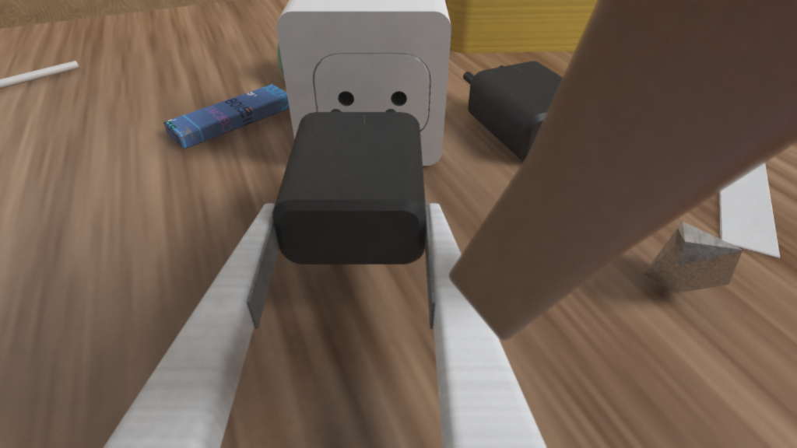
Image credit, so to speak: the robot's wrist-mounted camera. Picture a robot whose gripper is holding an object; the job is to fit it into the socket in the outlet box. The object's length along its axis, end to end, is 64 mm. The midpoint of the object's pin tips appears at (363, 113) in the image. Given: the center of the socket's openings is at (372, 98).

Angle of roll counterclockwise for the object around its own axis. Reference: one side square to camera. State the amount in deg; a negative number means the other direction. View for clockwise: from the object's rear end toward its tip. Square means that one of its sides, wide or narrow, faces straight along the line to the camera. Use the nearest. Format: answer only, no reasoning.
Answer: 8
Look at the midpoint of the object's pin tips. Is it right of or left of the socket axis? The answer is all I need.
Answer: left
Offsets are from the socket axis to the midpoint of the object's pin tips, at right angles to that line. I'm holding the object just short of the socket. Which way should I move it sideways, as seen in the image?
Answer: Right.
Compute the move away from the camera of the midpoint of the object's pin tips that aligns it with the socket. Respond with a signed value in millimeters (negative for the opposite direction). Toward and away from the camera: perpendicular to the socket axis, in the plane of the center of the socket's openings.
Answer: -2.0
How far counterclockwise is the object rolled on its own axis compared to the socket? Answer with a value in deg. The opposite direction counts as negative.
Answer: 0
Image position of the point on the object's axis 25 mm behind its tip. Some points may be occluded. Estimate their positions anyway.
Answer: (359, 153)
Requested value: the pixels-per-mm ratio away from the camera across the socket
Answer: 2.6
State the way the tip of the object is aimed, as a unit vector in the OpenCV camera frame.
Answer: [0.00, -0.66, 0.75]
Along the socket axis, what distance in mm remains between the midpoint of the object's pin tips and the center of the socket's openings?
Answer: 8.0 mm
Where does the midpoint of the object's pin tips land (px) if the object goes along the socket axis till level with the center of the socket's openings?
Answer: (364, 102)
